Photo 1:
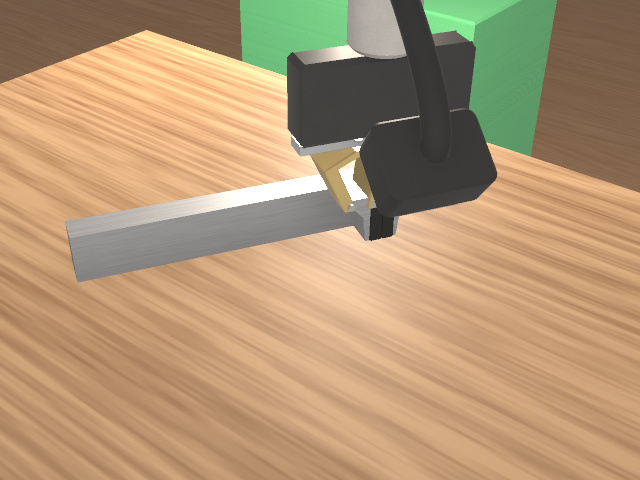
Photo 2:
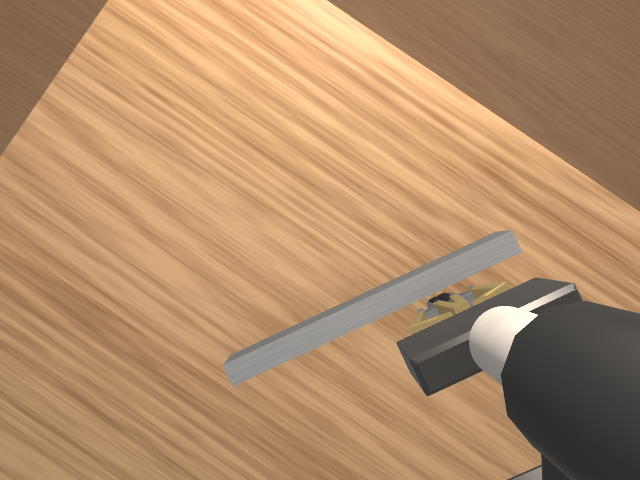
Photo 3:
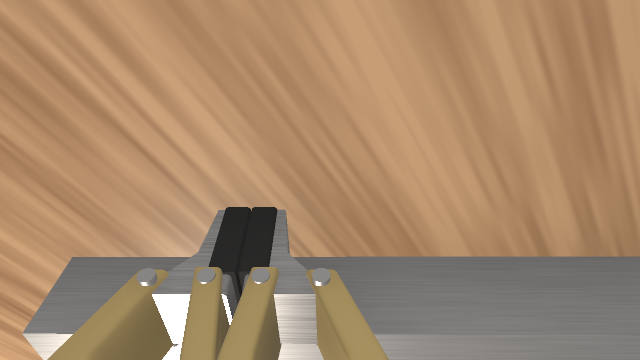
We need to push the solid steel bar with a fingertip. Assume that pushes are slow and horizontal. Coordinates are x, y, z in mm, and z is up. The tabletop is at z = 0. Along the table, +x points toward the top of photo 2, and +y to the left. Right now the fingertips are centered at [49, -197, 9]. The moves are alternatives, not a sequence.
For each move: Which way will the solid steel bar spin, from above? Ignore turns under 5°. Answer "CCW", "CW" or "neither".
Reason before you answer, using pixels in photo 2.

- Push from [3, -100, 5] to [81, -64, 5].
Center of mass: [370, 305]
Path: [329, 361] to [286, 270]
Looking along the push, its line passes 52 mm left of the center of mass.
Pushing on the left turns it clockwise.
Answer: CW

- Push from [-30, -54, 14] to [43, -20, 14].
Center of mass: [370, 305]
Path: [274, 403] to [234, 316]
Looking along the push, its line passes 108 mm left of the center of mass.
Pushing on the left turns it clockwise.
Answer: CW

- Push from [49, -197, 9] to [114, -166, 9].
Center of mass: [370, 305]
Path: [442, 309] to [406, 232]
Looking along the push, its line passes 55 mm right of the center of mass.
Pushing on the right turns it counterclockwise.
Answer: CCW

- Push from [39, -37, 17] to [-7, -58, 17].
Center of mass: [370, 305]
Path: [253, 322] to [279, 377]
Looking along the push, its line passes 94 mm right of the center of mass.
Pushing on the right turns it counterclockwise.
Answer: CCW

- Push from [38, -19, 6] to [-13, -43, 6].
Center of mass: [370, 305]
Path: [235, 321] to [262, 380]
Looking along the push, its line passes 111 mm right of the center of mass.
Pushing on the right turns it counterclockwise.
Answer: CCW

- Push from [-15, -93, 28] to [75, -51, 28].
Center of mass: [370, 305]
Path: [320, 392] to [269, 279]
Looking along the push, its line passes 66 mm left of the center of mass.
Pushing on the left turns it clockwise.
Answer: CW
